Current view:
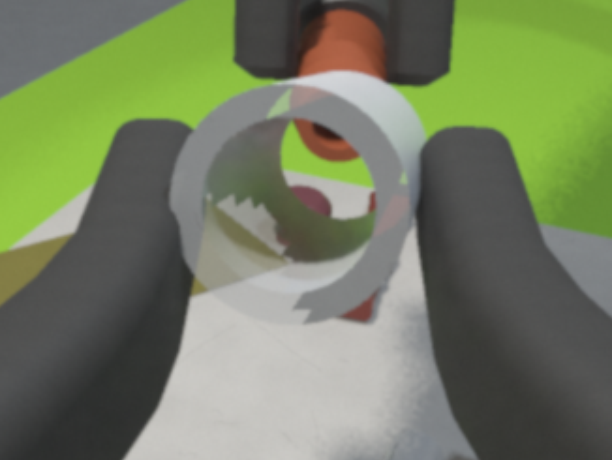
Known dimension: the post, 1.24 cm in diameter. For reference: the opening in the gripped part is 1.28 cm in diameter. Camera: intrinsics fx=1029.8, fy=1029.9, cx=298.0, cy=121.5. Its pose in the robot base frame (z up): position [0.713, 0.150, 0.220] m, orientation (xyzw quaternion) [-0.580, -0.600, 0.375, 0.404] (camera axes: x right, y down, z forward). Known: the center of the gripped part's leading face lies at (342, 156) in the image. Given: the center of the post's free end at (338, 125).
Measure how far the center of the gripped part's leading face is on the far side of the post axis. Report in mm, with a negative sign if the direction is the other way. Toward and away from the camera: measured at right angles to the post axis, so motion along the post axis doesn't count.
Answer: -2.6
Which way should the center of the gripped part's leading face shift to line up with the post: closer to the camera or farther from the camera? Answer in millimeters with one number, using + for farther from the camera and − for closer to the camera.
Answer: +2.6
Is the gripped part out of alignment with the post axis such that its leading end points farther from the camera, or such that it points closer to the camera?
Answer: farther
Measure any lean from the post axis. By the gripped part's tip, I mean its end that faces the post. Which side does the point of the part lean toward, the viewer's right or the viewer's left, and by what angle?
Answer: The viewer's right, 7°
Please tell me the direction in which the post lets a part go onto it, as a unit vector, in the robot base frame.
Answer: [-1.00, 0.05, -0.01]
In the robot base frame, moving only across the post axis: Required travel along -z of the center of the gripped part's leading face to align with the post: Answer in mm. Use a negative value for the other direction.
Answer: +2.6
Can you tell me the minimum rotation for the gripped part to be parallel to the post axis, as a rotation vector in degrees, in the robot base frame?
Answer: [1, 18, 8]
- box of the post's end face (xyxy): [297, 86, 379, 162]
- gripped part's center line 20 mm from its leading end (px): (312, 182)
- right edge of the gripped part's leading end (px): (428, 161)
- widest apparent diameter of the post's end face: 83 px
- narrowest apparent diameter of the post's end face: 76 px
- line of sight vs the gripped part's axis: 9 degrees
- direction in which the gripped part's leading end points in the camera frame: [0.16, -0.08, 0.98]
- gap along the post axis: 14.6 mm
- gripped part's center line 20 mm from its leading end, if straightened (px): (339, 254)
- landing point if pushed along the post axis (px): (344, 104)
